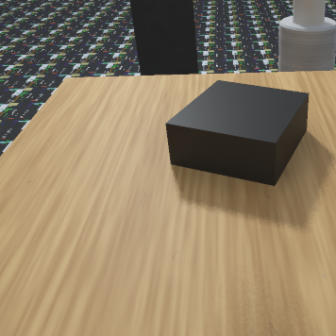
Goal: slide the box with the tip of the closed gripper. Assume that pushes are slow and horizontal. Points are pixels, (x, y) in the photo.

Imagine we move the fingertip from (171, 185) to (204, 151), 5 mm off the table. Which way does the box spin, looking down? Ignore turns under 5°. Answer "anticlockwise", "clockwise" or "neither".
clockwise
